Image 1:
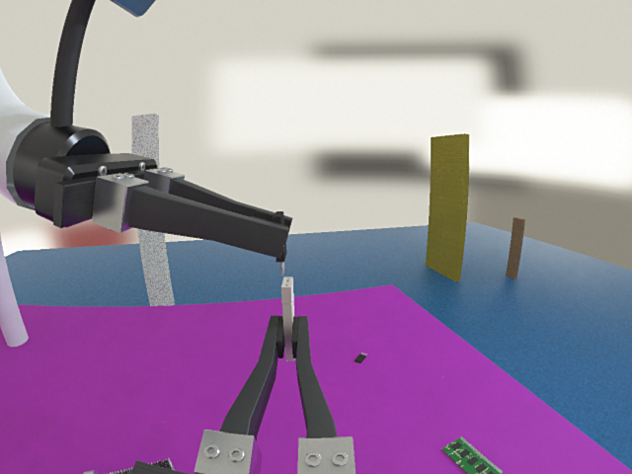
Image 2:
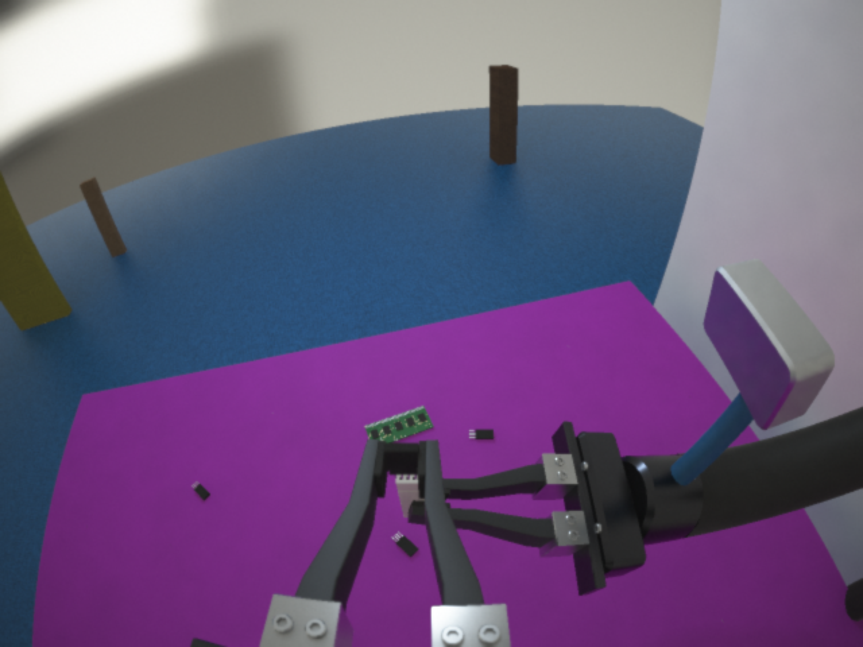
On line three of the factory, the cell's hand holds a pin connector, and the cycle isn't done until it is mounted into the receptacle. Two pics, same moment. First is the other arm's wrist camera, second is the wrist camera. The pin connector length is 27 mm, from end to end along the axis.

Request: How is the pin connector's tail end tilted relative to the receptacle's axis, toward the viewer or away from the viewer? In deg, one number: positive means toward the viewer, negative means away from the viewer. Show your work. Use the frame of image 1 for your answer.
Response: Leading end at (283, 271)
20 mm back along its center line: (279, 228)
If it were straight, that would be at (281, 228)
The difference has a component of 0.1 px toward the viewer
At about 0.54 px/mm, that's 0.1 / 0.54 = 0.2 mm
Its tail end leans asin(0.2 / 20) = 1° that way, so its leading end points away from the viewer
Final answer: 1
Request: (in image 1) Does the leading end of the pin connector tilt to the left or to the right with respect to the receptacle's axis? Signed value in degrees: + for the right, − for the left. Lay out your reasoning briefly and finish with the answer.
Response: Leading end at (283, 271)
20 mm back along its center line: (279, 228)
If it were straight, that would be at (281, 228)
The difference has a component of 2.2 px to the left
At about 2.32 px/mm, that's 2.2 / 2.32 = 0.9 mm
Its tail end leans asin(0.9 / 20) = 3° that way, so its leading end points to the right
Final answer: 3
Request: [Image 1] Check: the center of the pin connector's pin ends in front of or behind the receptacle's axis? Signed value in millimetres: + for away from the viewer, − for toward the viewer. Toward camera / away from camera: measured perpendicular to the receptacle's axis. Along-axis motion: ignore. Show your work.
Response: Image 1: leading end at (283, 271), receptacle at (287, 281)
Image 2: leading end at (405, 478), receptacle at (410, 478)
Let g be the gap along the axis, d the offset away from image 1's camera, and s the offset to the right in image 1
s ≈ -1.7 mm
In image 1 it looks 4.5 mm out along the axis: 0.92 g + 0.4 d = 4.5
In image 2 it looks -1.9 mm across the axis (right is positive): -1.0 d + 0.05 s = -1.9
Solving: g = 4.1 mm, d = 1.8 mm
Final answer: 1.8
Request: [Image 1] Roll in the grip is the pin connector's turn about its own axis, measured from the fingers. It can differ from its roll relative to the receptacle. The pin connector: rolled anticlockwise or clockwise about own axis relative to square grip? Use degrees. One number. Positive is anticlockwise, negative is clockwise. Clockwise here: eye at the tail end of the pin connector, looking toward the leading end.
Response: 0
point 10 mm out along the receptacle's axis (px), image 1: (286, 260)
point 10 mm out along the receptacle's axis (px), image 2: (409, 467)
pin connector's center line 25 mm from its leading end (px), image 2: (401, 449)
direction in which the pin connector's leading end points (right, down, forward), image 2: [0.01, 0.72, 0.69]
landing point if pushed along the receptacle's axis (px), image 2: (406, 482)
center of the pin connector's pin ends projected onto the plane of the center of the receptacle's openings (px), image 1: (283, 280)
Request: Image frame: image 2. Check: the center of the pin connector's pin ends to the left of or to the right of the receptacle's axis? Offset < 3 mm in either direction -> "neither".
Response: neither
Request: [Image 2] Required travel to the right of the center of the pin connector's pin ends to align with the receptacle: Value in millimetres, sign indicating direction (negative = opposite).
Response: 1.9
